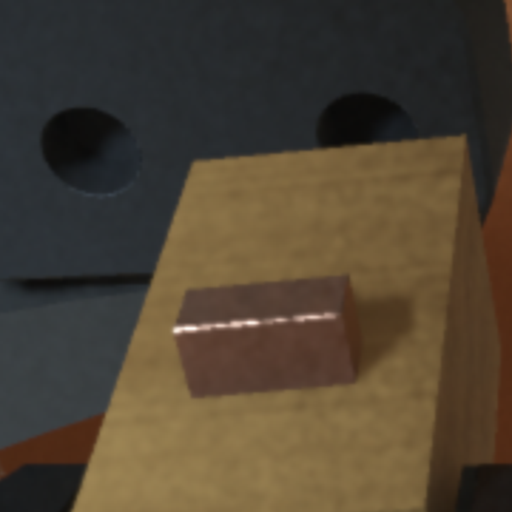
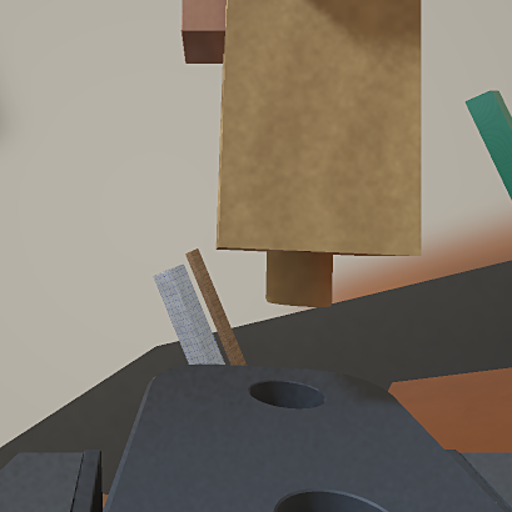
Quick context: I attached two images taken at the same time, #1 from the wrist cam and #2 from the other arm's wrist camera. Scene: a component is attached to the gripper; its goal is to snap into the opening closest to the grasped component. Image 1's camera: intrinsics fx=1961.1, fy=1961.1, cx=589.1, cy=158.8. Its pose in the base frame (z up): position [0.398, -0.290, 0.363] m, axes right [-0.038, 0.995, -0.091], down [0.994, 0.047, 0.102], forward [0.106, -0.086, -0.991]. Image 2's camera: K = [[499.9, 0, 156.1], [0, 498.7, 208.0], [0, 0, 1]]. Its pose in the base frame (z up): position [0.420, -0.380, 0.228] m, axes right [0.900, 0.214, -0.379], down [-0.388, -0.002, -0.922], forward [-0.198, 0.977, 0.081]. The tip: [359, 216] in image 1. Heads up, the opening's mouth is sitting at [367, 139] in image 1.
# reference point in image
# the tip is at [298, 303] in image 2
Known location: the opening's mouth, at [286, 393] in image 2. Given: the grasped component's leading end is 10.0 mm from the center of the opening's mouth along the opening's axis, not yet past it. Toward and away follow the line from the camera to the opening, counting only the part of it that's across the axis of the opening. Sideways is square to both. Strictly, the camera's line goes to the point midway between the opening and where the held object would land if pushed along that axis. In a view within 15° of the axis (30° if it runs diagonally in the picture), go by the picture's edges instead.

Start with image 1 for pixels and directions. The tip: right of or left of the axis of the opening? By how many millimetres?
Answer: right, 1.6 mm
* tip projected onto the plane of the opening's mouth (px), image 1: [384, 151]
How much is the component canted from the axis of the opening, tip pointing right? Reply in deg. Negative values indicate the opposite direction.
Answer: -5
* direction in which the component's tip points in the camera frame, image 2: [-0.05, 1.00, -0.09]
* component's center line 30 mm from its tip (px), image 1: [311, 467]
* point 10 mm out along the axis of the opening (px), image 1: [342, 203]
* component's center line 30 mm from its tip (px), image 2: [303, 50]
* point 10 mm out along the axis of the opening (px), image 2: [288, 304]
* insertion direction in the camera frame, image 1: [0.10, -0.50, 0.86]
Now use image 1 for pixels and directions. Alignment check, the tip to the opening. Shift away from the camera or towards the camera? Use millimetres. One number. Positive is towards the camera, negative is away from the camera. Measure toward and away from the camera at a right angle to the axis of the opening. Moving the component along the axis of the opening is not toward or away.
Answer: 0.6
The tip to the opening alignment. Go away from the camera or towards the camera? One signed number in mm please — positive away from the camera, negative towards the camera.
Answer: -0.6
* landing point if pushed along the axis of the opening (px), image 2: [296, 390]
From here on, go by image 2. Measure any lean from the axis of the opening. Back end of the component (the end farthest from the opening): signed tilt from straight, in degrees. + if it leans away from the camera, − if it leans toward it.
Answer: 6°
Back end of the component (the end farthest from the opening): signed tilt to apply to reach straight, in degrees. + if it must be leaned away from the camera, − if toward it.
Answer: -6°
